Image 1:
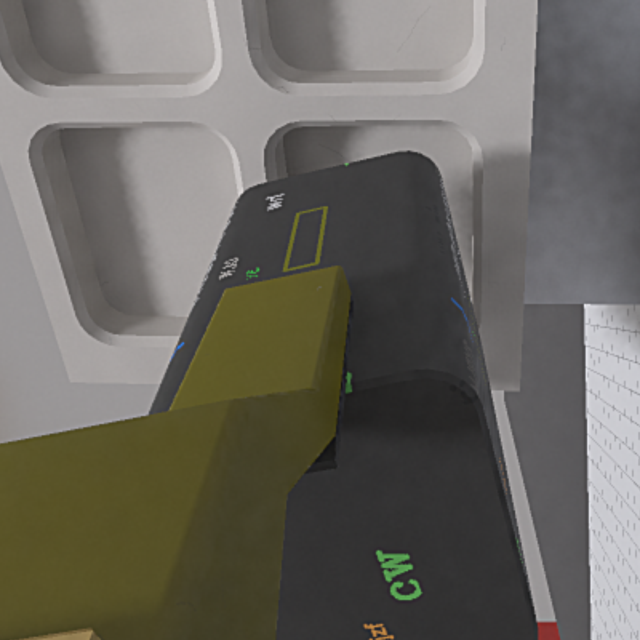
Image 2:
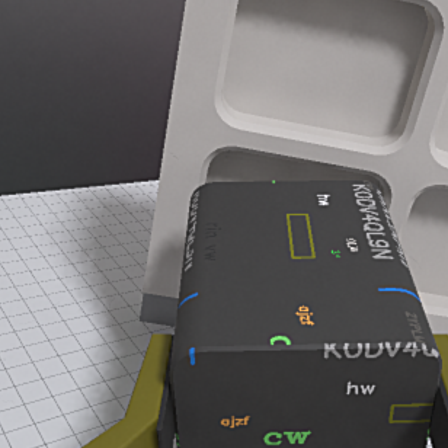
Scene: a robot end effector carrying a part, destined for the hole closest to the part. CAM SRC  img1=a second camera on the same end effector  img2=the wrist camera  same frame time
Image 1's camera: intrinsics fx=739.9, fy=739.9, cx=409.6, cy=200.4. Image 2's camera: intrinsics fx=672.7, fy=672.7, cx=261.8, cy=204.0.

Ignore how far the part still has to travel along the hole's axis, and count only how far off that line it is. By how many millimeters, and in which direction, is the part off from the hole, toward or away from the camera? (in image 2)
1.9 mm toward the camera
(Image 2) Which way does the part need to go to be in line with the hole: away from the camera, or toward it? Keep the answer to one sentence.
It needs to go away from the camera.
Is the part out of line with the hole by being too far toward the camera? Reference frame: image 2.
Yes
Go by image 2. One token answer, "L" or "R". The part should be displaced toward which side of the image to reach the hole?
R
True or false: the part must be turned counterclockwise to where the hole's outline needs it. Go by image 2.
False
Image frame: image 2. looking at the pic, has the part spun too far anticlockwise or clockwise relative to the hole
anticlockwise
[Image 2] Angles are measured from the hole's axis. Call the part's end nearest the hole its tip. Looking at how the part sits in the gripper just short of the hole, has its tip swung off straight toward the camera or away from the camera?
Its tip has swung 6.1° toward the camera.
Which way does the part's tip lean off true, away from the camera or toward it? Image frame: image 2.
Toward
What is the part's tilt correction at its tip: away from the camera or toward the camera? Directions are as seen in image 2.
The tip needs 6.1° away from the camera.
